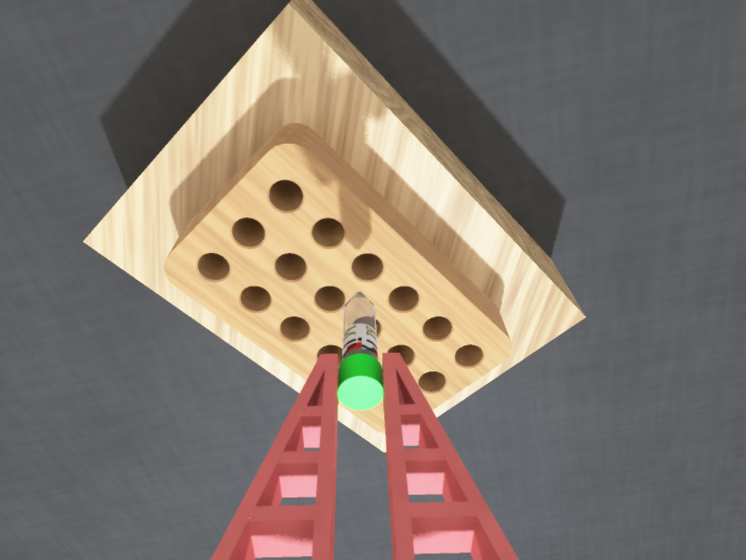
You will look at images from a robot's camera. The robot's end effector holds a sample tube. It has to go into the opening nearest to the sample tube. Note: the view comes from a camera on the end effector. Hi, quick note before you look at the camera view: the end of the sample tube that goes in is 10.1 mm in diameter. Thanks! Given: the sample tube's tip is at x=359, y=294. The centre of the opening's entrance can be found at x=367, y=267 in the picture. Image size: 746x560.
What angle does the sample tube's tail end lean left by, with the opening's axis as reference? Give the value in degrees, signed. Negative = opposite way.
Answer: 0

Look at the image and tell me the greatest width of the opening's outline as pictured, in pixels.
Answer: 31 px

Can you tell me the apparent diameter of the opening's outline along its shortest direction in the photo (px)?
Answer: 27 px

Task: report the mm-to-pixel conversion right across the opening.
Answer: 2.8

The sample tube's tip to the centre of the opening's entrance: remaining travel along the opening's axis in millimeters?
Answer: 15.0 mm

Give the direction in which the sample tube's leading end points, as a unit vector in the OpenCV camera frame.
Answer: [-0.02, -0.53, 0.85]

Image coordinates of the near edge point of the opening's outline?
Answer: x=367, y=254

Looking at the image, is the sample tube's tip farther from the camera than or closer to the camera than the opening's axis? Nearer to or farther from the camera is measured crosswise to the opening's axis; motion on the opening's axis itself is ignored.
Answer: farther

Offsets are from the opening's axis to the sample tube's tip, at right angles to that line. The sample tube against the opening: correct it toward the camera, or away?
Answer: toward the camera

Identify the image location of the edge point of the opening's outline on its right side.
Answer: x=383, y=267

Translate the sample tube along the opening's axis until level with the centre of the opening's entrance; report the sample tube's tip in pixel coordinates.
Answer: x=358, y=271

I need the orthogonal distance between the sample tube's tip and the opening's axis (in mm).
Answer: 3.4 mm
